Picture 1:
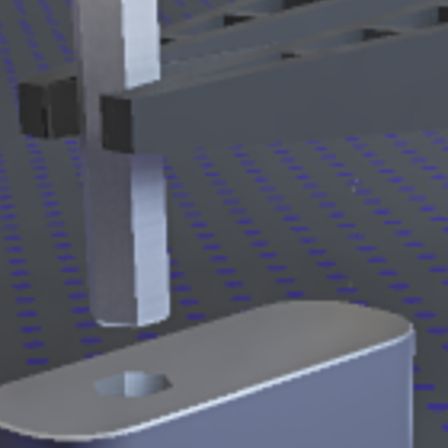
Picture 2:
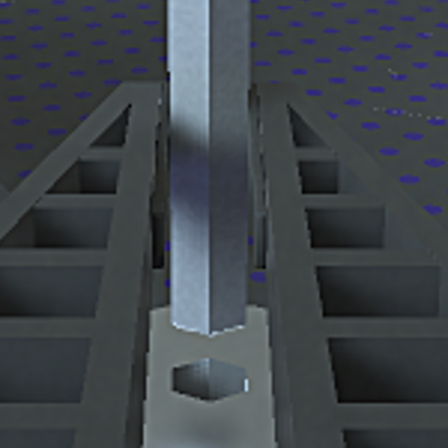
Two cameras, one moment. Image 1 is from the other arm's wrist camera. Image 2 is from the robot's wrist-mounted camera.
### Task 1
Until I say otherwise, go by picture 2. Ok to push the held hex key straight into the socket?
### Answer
Yes. It's lined up and straight, so push it straight in.
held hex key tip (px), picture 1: (129, 317)
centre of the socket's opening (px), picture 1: (132, 384)
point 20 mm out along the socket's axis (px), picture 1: (122, 188)
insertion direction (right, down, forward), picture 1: [0.04, 0.90, 0.44]
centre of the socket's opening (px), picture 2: (209, 379)
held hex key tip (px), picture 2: (209, 318)
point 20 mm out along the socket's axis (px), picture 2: (209, 199)
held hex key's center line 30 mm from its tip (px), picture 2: (209, 32)
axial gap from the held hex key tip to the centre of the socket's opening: 7.0 mm
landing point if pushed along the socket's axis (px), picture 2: (209, 379)
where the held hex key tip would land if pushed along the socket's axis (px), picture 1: (133, 384)
